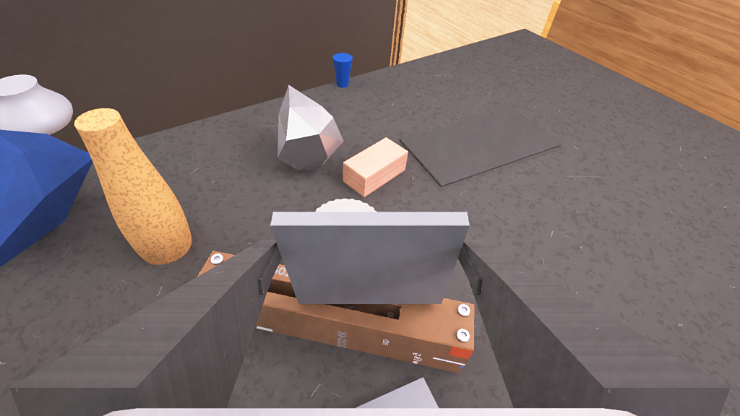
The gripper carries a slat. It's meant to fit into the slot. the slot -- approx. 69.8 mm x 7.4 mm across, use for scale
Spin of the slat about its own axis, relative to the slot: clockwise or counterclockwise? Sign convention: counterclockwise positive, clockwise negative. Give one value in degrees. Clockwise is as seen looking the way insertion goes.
11
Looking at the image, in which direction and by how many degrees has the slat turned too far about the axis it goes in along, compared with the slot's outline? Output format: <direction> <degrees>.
counterclockwise 11
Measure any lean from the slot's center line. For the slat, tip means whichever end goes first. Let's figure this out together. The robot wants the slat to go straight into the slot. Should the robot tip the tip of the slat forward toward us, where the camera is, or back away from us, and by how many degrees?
Forward toward us, 5 degrees.
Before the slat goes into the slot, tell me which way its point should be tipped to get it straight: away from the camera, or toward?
Toward
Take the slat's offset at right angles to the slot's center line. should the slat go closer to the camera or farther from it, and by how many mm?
farther from the camera, 2 mm
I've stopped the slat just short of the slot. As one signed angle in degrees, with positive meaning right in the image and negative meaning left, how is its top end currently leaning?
-3°
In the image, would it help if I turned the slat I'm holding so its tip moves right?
No
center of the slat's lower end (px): x=369, y=298
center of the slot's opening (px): x=329, y=297
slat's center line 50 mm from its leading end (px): x=369, y=242
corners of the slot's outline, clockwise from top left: x=264, y=277, x=400, y=305, x=398, y=319, x=258, y=289
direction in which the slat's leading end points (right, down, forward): [0.00, 0.61, 0.79]
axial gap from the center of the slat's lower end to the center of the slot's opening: 3 mm
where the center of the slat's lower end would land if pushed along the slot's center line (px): x=369, y=301
